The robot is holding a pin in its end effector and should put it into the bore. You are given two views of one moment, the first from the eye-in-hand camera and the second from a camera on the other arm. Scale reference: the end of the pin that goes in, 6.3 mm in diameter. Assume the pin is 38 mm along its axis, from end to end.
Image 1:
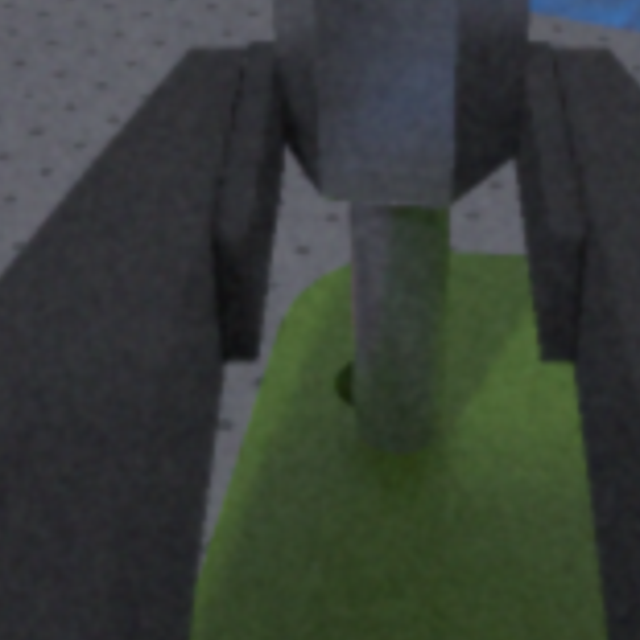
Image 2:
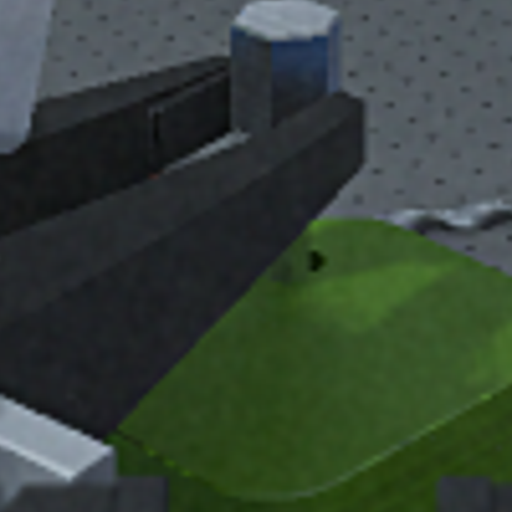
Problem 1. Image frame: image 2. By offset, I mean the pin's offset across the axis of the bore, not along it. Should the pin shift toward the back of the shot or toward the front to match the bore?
Toward the back
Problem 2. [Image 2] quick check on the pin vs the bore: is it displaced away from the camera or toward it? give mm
toward the camera, 5.2 mm
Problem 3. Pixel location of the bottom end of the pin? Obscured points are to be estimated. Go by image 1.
(400, 422)
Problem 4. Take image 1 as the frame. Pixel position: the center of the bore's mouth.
(380, 383)
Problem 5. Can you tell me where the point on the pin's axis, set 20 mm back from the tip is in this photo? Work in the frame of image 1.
(400, 183)
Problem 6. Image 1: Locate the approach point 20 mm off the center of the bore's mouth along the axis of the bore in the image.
(377, 152)
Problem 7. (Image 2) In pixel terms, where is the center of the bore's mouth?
(302, 260)
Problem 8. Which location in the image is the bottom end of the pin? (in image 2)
(286, 272)
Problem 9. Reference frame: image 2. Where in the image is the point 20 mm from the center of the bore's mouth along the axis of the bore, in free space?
(303, 131)
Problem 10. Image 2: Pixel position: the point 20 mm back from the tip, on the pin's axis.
(286, 140)
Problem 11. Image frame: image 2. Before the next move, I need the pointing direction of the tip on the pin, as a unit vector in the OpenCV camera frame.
[0.00, 0.89, 0.46]
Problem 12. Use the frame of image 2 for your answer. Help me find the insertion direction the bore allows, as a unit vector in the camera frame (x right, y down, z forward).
[0.00, 0.89, 0.46]
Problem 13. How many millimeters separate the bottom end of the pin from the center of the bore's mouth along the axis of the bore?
1.1 mm
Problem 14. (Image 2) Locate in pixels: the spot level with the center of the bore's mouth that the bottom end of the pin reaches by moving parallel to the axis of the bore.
(286, 278)
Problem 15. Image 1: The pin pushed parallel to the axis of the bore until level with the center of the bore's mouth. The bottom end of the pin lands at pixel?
(400, 433)
